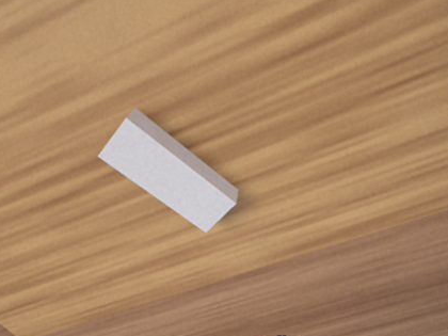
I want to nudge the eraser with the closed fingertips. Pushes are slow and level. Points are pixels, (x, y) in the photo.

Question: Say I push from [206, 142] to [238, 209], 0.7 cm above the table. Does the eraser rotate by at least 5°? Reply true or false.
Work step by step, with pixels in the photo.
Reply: In the photo, it goes mostly down.
The center of mass is at [172, 174].
The push's line passes right of the center of mass.
Pushing down, right of the center of mass, turns it clockwise.
Answer: true
